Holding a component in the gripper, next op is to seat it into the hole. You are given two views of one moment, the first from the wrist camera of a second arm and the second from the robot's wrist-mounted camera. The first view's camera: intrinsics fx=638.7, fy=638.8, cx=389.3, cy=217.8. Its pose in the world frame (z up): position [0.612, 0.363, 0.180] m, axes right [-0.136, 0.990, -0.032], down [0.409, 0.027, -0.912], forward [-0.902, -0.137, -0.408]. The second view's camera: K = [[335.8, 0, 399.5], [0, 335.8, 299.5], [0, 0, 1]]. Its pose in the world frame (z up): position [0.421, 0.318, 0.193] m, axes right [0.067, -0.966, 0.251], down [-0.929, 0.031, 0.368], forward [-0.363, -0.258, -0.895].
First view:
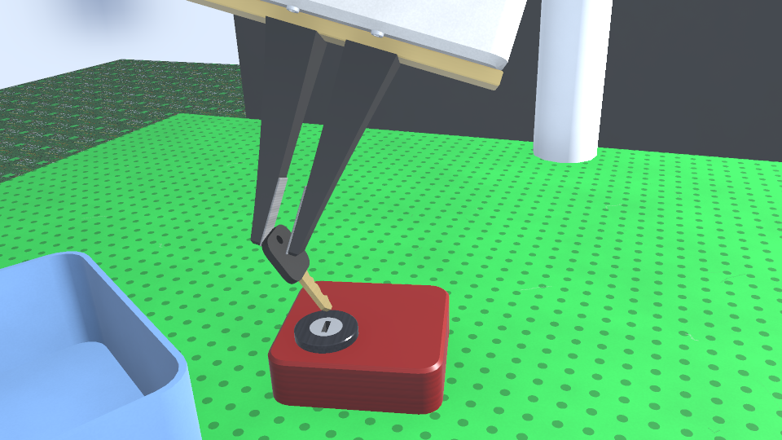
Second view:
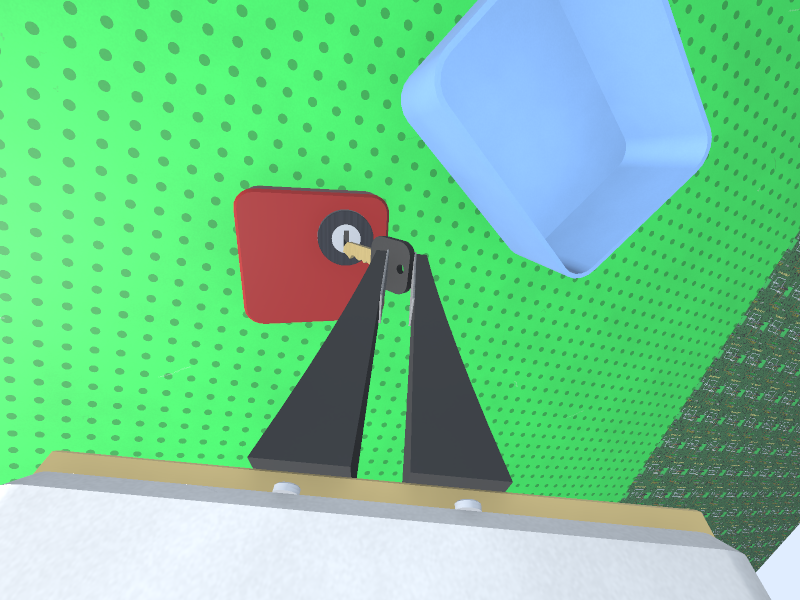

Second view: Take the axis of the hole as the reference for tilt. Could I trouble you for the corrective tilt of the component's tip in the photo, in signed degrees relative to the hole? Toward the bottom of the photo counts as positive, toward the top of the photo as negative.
+3.3°
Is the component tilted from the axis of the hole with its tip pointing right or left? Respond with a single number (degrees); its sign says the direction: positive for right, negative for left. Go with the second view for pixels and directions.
-32.8
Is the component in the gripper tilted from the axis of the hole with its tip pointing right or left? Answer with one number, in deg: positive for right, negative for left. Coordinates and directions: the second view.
-32.8
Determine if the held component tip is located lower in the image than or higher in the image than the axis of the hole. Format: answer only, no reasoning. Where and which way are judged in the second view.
lower
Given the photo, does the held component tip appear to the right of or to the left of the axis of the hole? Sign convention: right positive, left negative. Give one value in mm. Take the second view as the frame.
-1.5
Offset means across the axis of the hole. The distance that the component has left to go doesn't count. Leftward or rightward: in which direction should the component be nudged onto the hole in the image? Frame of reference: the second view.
Rightward
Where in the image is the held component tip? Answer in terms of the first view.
x=329, y=309
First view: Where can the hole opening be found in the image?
x=326, y=326
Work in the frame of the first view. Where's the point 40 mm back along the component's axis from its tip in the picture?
x=273, y=236
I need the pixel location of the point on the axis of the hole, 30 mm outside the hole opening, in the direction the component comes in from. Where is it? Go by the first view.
x=320, y=265
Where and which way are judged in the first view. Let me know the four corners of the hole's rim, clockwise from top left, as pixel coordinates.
x=325, y=321, x=331, y=321, x=326, y=332, x=320, y=332
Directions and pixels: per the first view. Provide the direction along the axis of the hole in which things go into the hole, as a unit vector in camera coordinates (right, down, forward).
[0.03, 0.91, 0.41]
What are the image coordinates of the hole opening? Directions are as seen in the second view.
x=346, y=239
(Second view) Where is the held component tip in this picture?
x=345, y=249
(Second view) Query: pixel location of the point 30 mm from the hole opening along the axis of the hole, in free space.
x=354, y=253
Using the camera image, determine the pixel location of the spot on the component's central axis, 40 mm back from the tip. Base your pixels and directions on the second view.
x=407, y=270
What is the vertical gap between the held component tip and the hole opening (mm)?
6.8 mm
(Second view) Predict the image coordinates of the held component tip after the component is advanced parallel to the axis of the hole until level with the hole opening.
x=343, y=245
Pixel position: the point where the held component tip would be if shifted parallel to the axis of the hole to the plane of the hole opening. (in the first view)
x=330, y=322
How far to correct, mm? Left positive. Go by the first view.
2.1 mm
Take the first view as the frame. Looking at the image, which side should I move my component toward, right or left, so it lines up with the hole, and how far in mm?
Left, 2.1 mm
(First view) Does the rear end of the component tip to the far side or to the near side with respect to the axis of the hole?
far side
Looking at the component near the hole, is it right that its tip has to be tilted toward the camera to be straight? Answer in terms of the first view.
No
